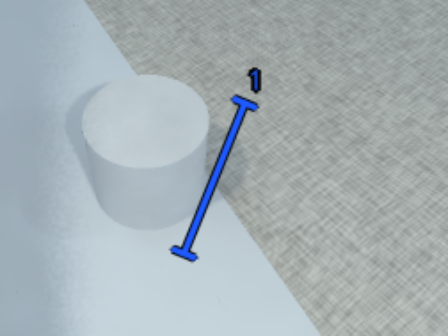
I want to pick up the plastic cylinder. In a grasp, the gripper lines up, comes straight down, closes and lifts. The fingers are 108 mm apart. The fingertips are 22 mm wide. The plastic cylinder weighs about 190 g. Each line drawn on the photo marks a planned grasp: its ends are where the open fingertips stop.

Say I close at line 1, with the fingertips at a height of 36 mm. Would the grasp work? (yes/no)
no
